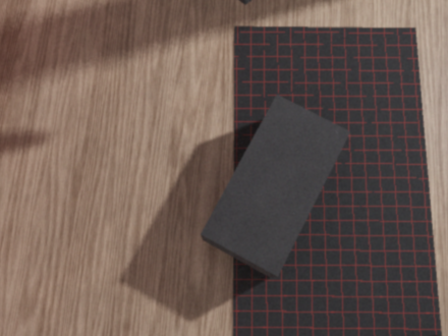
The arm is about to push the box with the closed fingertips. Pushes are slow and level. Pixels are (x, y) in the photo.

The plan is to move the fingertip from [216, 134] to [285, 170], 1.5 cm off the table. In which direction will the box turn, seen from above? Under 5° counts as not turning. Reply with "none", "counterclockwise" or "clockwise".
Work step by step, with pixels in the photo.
In the photo, it goes mostly right.
The center of mass is at [273, 188]. Projected to the push's height, it's at [271, 192].
The push's line passes above the center of mass.
Pushing right, above the center of mass, turns it clockwise.
Answer: clockwise
